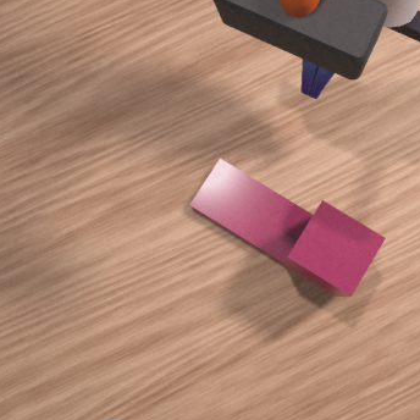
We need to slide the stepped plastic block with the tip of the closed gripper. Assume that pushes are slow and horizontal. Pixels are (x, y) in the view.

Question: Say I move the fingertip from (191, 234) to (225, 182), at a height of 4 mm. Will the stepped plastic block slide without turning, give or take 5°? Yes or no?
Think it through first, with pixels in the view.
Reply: In the view, it goes mostly up.
The center of mass is at (311, 243).
The push's line passes left of the center of mass.
Pushing up, left of the center of mass, turns it clockwise.
Answer: No
